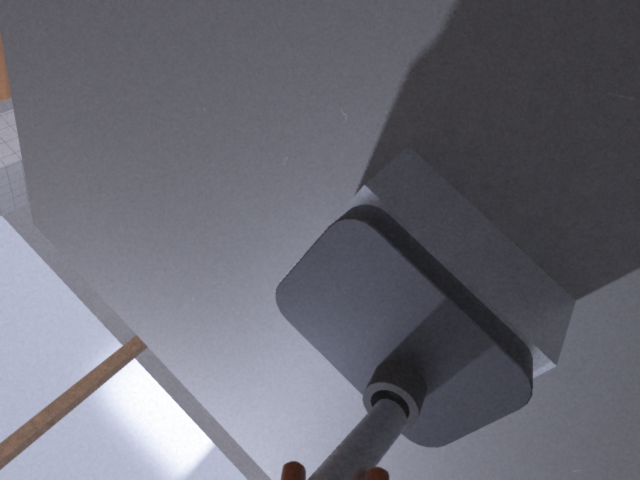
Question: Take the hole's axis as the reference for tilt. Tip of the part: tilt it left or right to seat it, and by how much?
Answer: Left by 13.1°
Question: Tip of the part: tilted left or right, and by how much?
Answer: Right by 13.1°
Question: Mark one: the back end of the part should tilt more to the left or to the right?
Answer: right
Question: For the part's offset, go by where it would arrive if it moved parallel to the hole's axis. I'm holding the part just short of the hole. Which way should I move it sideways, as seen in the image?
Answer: Left.
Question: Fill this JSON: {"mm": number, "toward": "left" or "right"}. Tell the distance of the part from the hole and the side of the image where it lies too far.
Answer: {"mm": 1.6, "toward": "right"}
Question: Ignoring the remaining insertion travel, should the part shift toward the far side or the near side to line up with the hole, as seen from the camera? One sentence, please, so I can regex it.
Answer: It should shift toward the far side.
